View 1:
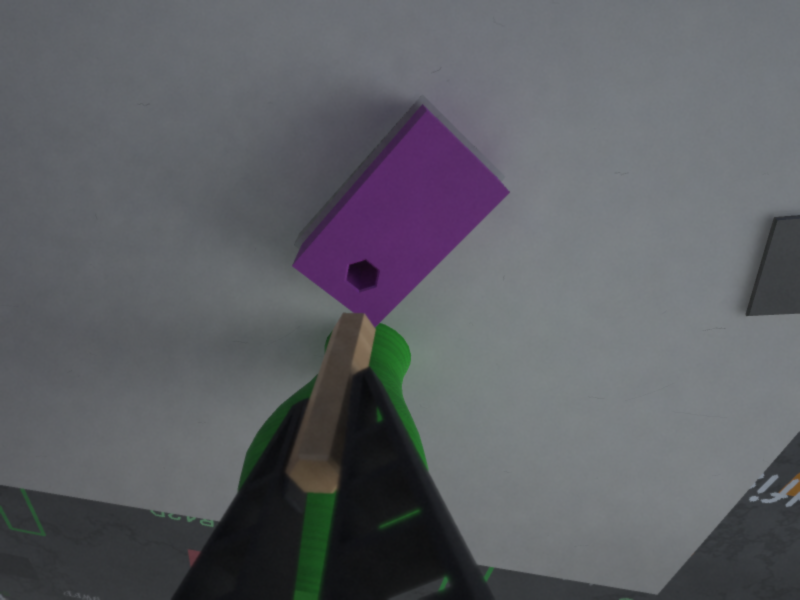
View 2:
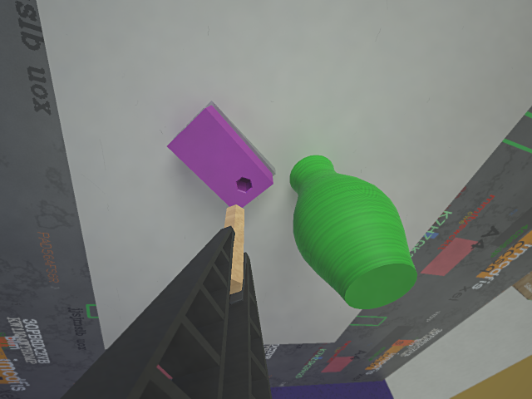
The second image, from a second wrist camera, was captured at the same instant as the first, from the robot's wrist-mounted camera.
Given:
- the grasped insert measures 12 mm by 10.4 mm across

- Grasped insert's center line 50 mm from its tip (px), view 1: [318, 464]
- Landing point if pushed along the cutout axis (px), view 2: [240, 184]
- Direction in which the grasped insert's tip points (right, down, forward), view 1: [0.07, -0.49, 0.87]
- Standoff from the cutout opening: 42.0 mm
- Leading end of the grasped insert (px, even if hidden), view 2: [235, 212]
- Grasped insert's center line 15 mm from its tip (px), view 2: [234, 227]
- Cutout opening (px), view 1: [362, 275]
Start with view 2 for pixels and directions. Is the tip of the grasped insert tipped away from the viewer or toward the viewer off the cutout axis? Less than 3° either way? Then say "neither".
Toward
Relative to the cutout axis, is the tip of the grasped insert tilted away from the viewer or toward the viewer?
Toward
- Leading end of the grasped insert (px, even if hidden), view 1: [354, 327]
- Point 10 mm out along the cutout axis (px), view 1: [360, 287]
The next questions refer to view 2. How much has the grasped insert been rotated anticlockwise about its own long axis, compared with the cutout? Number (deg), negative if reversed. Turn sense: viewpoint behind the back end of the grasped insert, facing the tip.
-17.6
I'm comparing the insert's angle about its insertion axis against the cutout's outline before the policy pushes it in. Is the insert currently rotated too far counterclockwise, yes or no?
No.
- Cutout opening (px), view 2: [244, 185]
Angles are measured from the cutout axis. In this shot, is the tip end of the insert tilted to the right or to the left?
It's tilted to the left.
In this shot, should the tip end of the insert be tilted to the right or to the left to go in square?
It should be tilted to the right.
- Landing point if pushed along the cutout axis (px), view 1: [361, 269]
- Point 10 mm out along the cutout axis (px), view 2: [243, 190]
